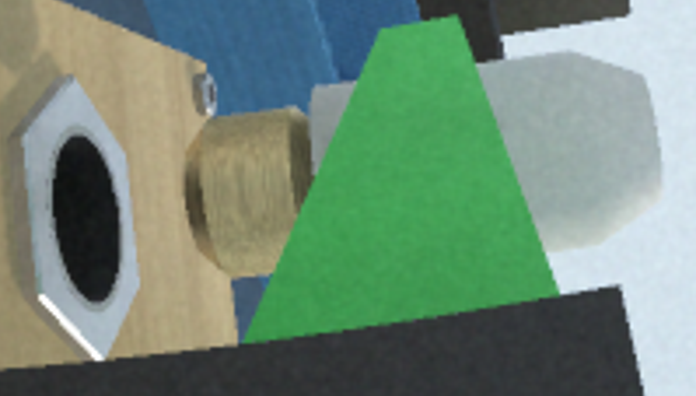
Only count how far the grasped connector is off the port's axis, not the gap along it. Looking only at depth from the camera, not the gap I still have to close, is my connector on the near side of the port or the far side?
It's on the far side.

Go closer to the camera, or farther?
Closer.

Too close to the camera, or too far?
Too far.

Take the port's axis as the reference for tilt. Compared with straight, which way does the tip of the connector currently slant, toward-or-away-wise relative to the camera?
Toward the camera

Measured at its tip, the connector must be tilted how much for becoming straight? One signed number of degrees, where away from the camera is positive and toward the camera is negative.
+4°

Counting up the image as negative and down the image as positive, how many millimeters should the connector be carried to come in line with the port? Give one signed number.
+1 mm
